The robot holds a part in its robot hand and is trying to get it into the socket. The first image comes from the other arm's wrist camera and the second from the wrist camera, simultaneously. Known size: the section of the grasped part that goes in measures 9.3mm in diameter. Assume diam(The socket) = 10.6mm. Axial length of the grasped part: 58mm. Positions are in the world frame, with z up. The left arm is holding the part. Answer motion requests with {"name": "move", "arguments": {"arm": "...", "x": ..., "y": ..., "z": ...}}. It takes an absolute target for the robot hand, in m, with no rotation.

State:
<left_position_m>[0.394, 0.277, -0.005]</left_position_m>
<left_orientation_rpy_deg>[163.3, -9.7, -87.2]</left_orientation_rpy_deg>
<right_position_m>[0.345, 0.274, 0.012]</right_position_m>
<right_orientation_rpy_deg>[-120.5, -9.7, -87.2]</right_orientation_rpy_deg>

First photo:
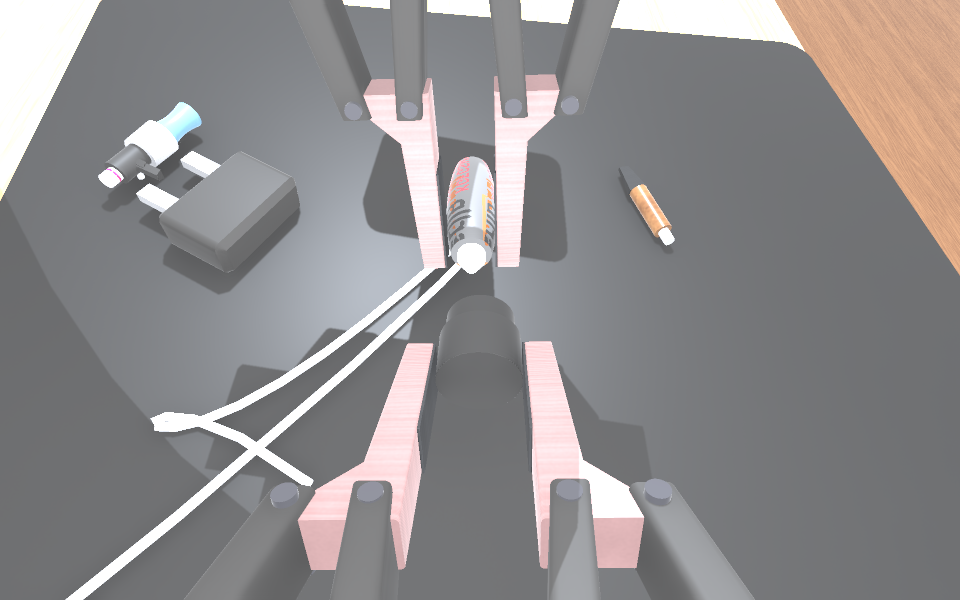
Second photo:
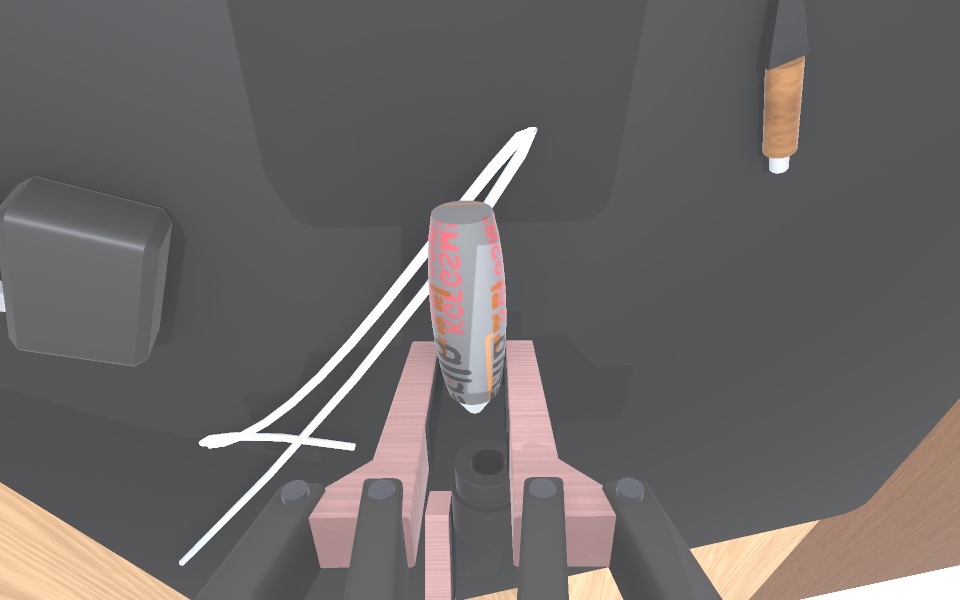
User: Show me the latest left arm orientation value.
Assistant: [163.3, -9.7, -87.2]
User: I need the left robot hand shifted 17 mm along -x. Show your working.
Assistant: Now at [0.394, 0.277, -0.005]
Move by [-0.017, 0.000, 0.000]
x: 0.394 - 0.017 = 0.377
y: 0.277 + 0.000 = 0.277
z: -0.005 + 0.000 = -0.005
So: {"name": "move", "arguments": {"arm": "left", "x": 0.377, "y": 0.277, "z": -0.005}}
